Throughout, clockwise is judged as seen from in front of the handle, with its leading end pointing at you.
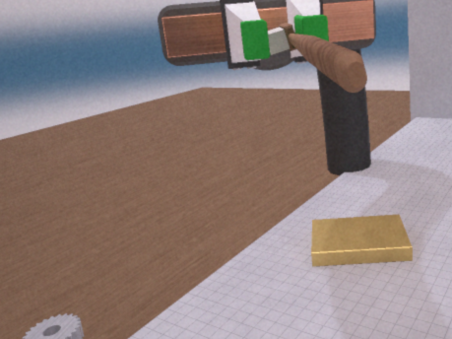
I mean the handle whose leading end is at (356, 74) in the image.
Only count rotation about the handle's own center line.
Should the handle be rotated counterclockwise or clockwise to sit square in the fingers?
Clockwise
